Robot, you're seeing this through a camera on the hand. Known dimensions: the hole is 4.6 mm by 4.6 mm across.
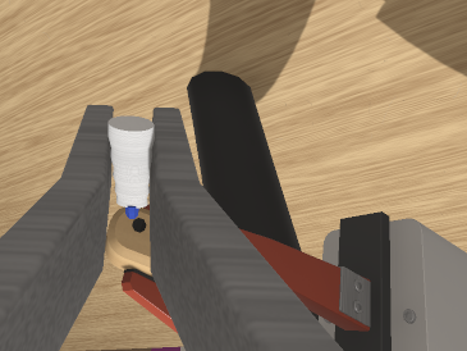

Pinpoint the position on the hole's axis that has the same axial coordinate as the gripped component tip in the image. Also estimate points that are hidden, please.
(140, 221)
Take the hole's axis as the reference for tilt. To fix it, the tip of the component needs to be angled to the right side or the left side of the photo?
It needs to be angled to the left side.
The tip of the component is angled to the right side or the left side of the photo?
It is angled to the right side.
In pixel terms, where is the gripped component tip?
(132, 212)
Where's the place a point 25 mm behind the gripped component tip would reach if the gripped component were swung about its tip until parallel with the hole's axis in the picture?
(140, 183)
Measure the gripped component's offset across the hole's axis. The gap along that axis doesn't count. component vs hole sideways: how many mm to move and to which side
3.4 mm, right
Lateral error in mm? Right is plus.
-3.4 mm
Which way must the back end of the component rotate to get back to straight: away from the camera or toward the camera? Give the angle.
Away from the camera, 9°
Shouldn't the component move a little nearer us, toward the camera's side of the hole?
Yes
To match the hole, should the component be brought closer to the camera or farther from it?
Closer
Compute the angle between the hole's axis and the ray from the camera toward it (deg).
18°
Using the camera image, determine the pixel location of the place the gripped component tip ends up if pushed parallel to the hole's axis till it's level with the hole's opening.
(131, 216)
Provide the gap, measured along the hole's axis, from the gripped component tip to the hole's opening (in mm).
3.9 mm
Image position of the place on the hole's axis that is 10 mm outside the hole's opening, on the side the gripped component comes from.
(142, 214)
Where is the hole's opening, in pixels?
(139, 225)
